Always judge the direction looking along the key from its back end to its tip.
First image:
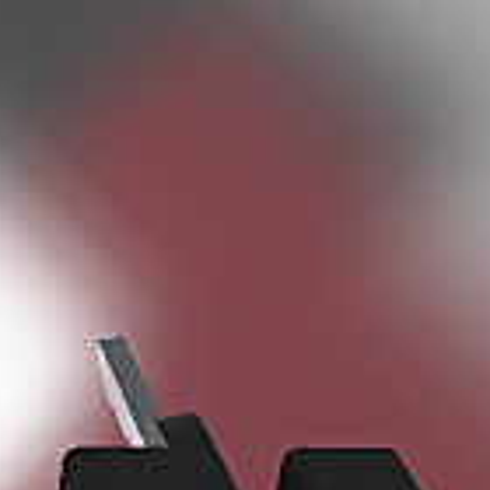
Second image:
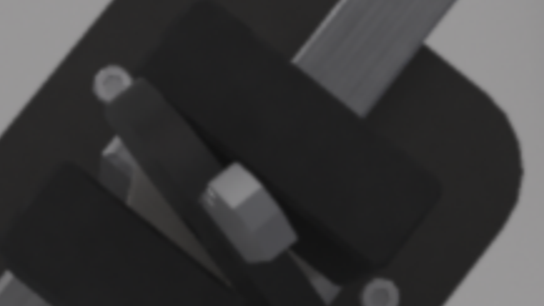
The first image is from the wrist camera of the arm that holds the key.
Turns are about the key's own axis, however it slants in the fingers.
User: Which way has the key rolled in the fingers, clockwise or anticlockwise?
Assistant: anticlockwise
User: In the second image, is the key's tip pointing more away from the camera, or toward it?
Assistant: toward
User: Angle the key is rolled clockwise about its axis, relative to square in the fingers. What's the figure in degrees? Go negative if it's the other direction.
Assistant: -13
